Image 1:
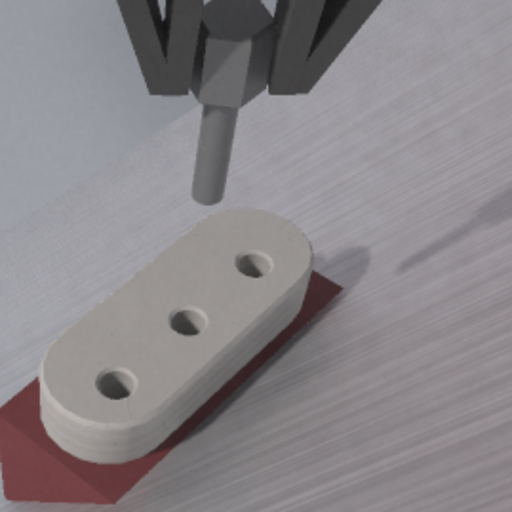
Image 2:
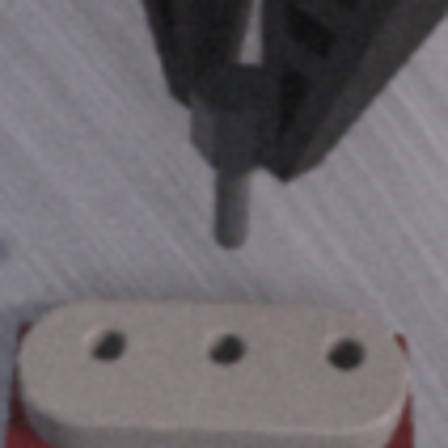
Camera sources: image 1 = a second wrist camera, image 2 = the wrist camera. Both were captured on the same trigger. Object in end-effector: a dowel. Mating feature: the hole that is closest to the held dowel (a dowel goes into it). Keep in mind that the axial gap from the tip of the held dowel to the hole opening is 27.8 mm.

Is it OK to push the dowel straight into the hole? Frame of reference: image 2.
Yes. It's lined up and straight, so guide it straight in.
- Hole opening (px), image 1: [188, 320]
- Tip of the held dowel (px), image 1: [206, 197]
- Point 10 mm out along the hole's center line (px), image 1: [194, 280]
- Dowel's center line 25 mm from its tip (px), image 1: [230, 46]
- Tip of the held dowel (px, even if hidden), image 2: [230, 238]
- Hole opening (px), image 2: [224, 346]
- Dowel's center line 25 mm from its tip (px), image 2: [235, 112]
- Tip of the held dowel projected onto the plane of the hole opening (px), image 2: [225, 347]
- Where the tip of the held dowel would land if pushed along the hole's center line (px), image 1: [187, 320]
